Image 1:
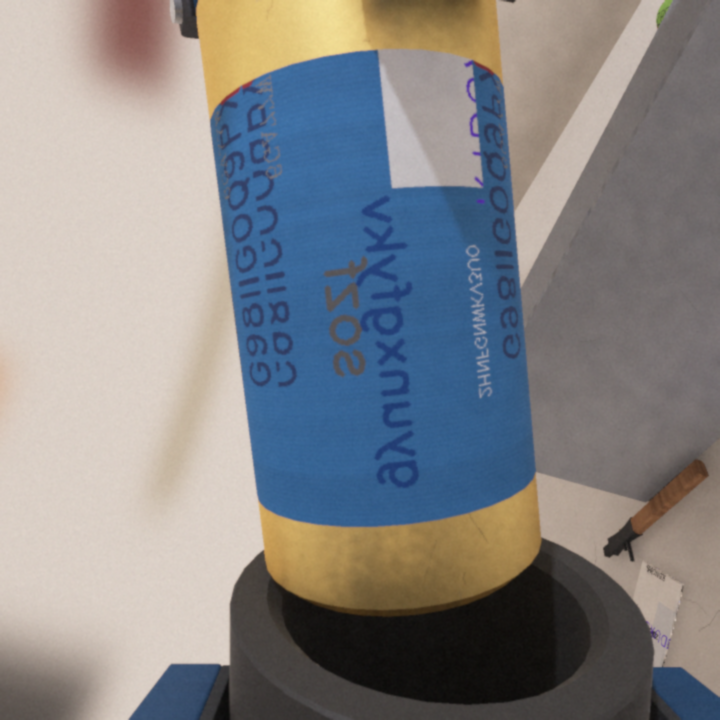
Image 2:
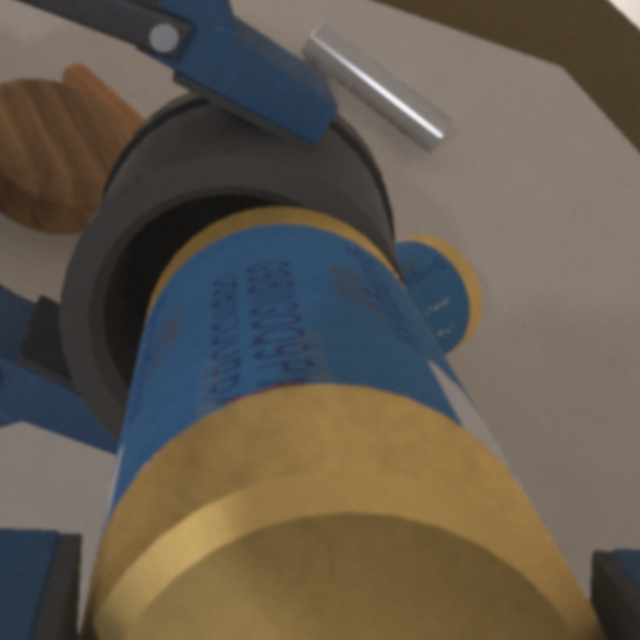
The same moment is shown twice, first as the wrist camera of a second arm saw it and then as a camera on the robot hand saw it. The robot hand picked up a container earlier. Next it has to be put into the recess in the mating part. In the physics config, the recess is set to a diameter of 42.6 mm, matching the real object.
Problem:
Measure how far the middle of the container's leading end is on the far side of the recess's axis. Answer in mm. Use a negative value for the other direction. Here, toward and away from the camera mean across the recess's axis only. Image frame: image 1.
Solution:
6
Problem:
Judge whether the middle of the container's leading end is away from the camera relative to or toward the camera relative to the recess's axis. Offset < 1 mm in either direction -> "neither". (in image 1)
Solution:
away
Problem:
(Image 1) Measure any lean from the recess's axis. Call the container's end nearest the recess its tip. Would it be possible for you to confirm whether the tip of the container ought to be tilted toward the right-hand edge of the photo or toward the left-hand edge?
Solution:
It ought to be tilted toward the left-hand edge.
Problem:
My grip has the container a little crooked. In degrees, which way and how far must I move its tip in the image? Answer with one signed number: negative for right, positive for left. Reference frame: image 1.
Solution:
8°
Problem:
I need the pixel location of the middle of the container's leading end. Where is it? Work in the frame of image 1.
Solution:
(401, 547)
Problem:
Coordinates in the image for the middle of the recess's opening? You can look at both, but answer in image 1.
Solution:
(430, 584)
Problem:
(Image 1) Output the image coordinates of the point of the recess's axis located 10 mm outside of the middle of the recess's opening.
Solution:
(433, 517)
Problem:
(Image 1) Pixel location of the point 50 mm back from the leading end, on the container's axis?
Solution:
(367, 221)
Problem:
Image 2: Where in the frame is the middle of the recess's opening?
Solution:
(232, 326)
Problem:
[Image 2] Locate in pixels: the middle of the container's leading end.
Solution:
(278, 335)
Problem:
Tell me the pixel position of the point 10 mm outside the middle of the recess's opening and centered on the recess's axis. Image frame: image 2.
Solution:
(228, 358)
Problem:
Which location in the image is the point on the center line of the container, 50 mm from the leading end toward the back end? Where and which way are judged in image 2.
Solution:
(308, 522)
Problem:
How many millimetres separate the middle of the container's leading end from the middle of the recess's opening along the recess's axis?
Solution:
3 mm
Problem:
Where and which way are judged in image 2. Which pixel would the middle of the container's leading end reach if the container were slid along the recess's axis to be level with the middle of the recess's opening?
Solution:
(278, 327)
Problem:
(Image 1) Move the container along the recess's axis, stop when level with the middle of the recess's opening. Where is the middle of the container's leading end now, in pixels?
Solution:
(401, 563)
